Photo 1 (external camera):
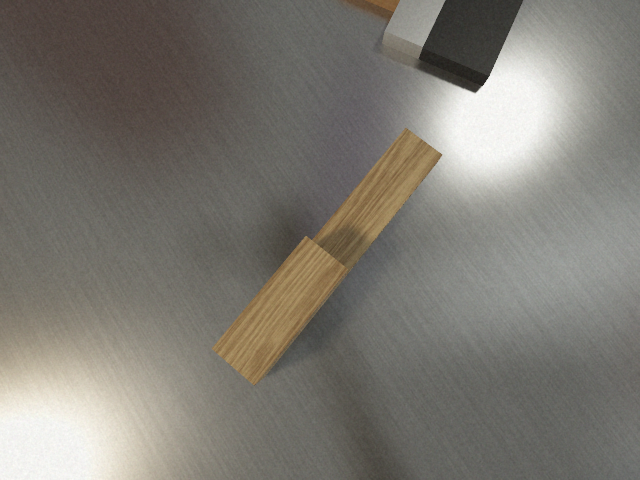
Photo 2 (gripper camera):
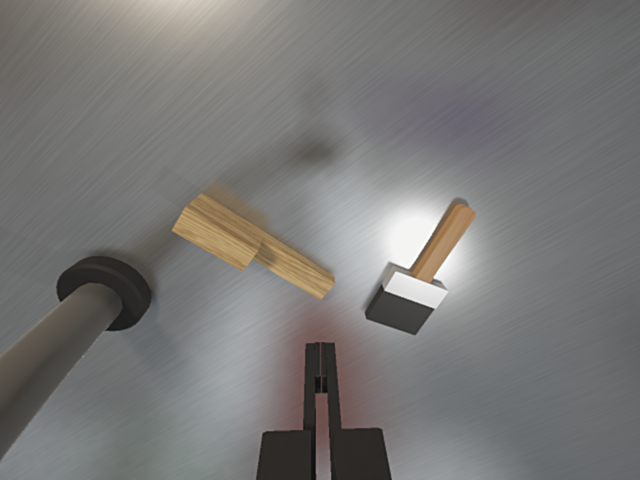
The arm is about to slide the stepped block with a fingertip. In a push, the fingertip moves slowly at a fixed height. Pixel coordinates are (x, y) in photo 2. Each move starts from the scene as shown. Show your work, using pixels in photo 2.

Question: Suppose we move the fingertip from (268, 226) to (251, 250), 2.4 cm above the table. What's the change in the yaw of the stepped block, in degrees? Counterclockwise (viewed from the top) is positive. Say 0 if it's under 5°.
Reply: Center of mass: (245, 243)
Looking along the push, its line passes 0.8 cm left of the center of mass.
Pushing on the left turns it clockwise.
Answer: -18

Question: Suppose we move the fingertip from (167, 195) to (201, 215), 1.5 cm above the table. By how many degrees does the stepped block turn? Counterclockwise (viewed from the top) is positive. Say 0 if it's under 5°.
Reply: Center of mass: (245, 243)
The line of the push goes through the center of mass.
That leaves almost no lever to turn it.
Answer: 0
